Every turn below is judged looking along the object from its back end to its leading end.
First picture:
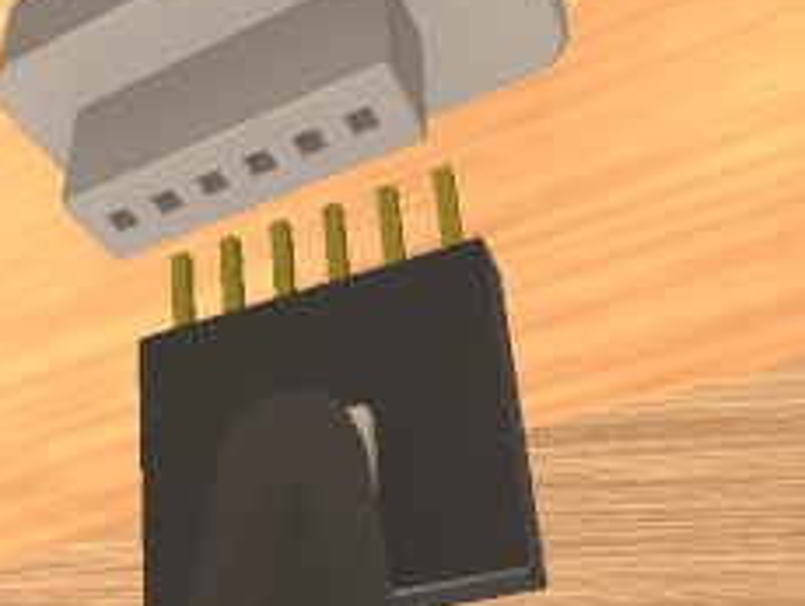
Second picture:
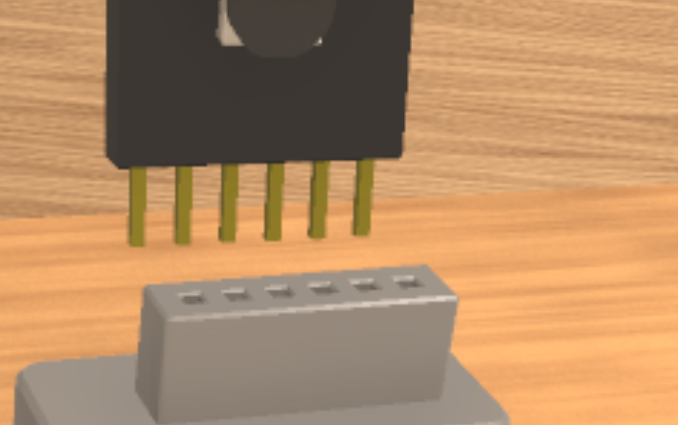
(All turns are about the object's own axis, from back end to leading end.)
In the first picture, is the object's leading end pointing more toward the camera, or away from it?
Away
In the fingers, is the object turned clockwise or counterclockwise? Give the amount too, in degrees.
Counterclockwise, 4.1°
